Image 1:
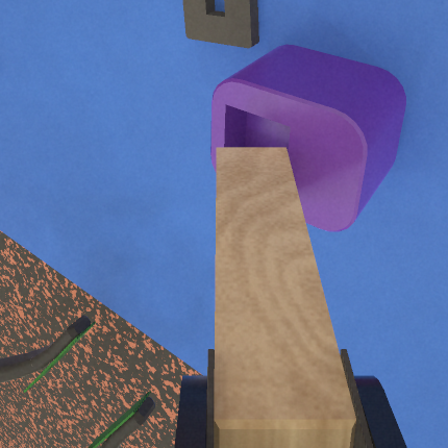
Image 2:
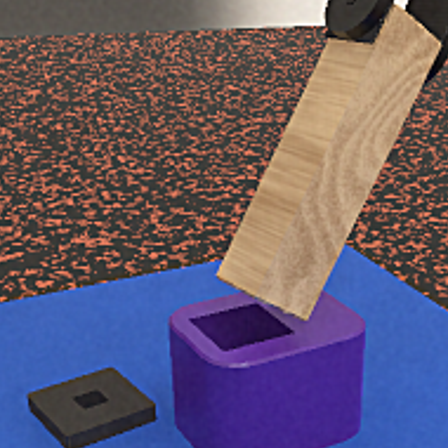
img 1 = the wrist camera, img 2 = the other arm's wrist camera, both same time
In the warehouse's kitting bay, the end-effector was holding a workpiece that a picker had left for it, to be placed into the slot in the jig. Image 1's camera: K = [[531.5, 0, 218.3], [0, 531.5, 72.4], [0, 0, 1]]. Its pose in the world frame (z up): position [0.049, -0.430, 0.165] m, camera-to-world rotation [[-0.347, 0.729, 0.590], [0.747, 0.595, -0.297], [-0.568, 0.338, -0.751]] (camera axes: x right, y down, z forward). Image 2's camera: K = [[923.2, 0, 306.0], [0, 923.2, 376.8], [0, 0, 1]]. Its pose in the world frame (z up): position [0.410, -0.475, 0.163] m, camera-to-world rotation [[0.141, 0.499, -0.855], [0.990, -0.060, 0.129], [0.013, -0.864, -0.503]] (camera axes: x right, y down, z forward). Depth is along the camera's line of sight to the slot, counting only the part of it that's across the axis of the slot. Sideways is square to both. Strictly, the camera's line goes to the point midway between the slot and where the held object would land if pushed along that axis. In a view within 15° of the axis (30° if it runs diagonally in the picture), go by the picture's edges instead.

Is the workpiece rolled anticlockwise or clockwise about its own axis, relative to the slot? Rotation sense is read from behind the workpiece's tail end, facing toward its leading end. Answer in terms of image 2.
Anticlockwise
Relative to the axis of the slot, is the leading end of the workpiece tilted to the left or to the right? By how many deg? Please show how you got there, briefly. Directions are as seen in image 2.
Leading end at (260,300)
50 mm back along its center line: (336,143)
If it were straight, that would be at (258,129)
The difference has a component of 81.5 px to the right
At about 3.61 px/mm, that's 81.5 / 3.61 = 22.6 mm
Its tail end leans asin(22.6 / 50) = 27° that way, so its leading end points to the left
Final answer: 27° left
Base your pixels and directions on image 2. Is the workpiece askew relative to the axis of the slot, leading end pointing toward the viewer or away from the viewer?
Toward
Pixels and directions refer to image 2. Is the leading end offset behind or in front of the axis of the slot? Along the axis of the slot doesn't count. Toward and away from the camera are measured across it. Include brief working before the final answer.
Image 2: leading end at (260,300), slot at (241,326)
Image 1: leading end at (250,176), slot at (254,147)
Let g be the gap along the axis, d the offset away from image 2's camera, and s the offset to the right in image 2
s ≈ 5.8 mm
In image 2 it looks 7.4 mm out along the axis: 0.89 g + 0.45 d - 0.01 s = 7.4
In image 1 it looks 6.9 mm out along the axis: 0.68 g - 0.72 d - 0.12 s = 6.9
Solving: g = 9.3 mm, d = -1.8 mm
Final answer: In front
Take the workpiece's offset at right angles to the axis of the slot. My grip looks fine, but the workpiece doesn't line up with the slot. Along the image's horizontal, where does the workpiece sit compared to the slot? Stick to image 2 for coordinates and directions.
To the right of it.
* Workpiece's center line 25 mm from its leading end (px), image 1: (255,225)
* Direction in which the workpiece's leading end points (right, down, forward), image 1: [0.00, -0.33, 0.94]
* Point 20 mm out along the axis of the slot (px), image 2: (239,264)
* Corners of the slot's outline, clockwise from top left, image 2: (188,319), (256,302), (295,332), (223,352)
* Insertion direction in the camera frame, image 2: [-0.01, 0.86, 0.50]
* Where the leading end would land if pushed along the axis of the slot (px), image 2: (260,328)
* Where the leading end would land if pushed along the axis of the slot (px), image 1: (265,162)
